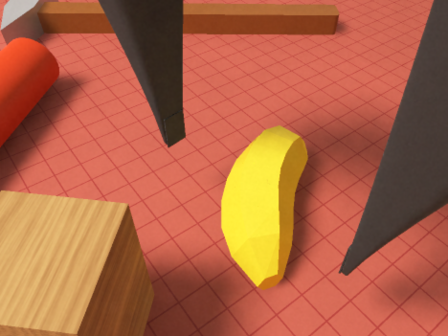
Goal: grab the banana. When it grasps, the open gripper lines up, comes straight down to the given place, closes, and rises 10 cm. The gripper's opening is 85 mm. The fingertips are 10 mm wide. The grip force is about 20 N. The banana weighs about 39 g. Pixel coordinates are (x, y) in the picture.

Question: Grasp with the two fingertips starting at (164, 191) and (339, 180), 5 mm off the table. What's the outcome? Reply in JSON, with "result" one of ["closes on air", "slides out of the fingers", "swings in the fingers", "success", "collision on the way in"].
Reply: {"result": "success"}
